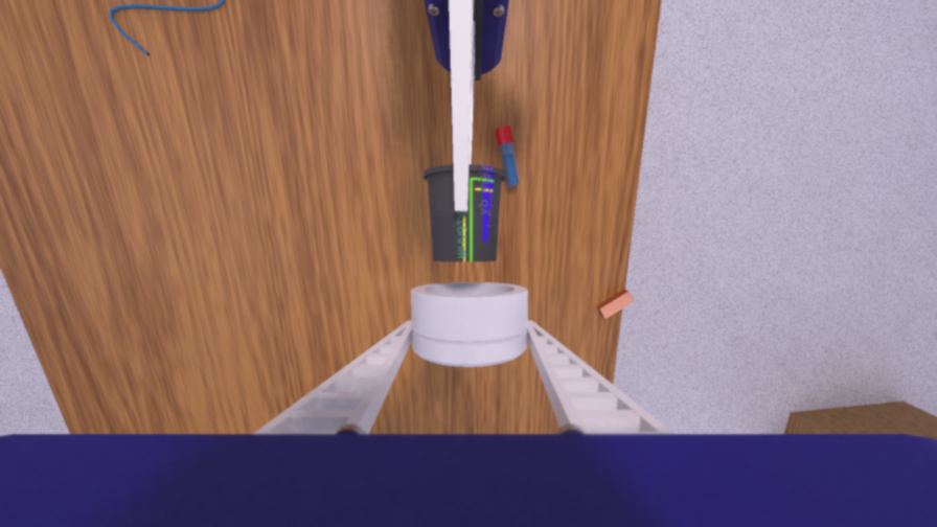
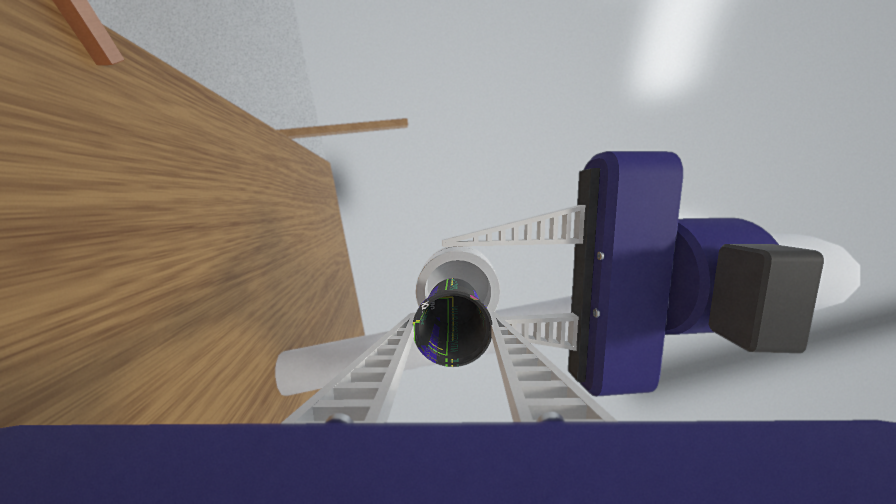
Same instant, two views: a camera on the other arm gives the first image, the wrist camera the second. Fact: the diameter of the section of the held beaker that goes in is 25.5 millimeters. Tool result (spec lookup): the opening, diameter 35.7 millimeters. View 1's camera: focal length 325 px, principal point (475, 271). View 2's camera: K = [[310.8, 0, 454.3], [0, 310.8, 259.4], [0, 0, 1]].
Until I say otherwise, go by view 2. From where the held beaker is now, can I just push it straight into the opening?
Yes. It's lined up and straight, so guide it straight in.
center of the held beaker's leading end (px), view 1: (464, 260)
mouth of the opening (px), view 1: (469, 288)
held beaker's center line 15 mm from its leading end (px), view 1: (464, 222)
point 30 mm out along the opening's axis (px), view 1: (469, 212)
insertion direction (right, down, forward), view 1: [0.00, 1.00, 0.08]
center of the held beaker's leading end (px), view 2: (453, 302)
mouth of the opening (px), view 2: (458, 292)
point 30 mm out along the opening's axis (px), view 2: (458, 312)
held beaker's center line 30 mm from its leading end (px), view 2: (452, 325)
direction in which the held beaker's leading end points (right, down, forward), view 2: [0.01, -0.18, 0.98]
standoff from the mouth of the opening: 11 mm
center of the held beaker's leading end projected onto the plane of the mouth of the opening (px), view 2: (453, 296)
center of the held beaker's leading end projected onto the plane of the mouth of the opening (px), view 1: (464, 287)
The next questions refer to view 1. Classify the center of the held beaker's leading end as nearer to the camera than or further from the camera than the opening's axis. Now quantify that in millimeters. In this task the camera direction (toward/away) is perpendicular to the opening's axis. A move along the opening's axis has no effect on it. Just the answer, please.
further, 2 mm
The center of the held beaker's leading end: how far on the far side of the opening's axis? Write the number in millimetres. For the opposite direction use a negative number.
2
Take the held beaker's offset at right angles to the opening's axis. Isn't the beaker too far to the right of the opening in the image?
No
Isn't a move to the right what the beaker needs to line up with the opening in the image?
Yes
